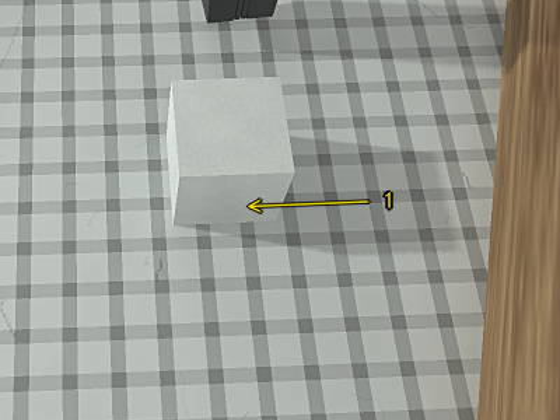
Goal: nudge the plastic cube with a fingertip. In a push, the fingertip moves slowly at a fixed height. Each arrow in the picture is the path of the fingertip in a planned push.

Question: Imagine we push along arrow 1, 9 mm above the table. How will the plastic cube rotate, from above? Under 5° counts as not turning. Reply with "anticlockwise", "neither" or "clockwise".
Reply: clockwise
